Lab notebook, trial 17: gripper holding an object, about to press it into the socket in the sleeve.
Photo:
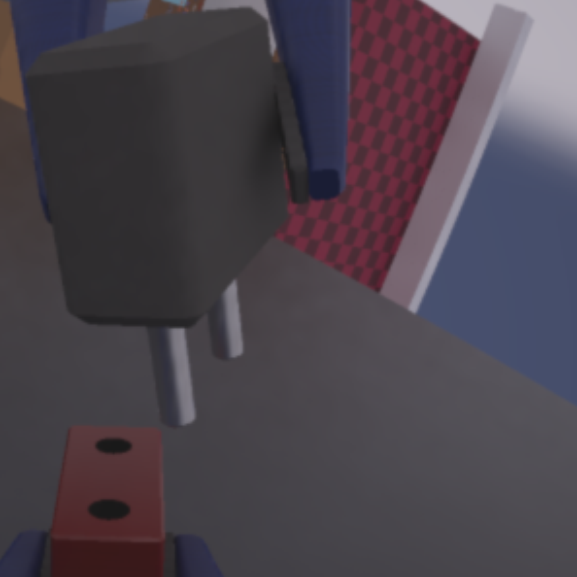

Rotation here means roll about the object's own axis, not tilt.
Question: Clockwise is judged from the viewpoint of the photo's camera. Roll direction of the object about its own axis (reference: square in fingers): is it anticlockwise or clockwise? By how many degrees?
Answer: 19 degrees clockwise
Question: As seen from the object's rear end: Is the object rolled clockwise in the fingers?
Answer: Yes
